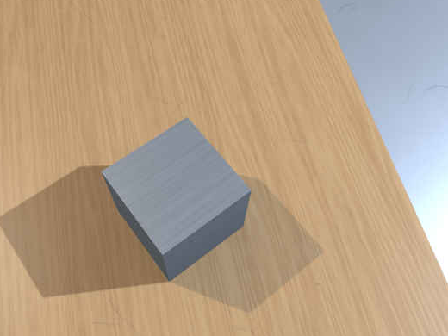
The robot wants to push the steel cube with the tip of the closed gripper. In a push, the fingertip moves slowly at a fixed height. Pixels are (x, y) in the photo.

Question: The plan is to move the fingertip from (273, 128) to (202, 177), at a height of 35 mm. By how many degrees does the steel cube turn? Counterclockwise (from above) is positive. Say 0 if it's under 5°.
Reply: 0
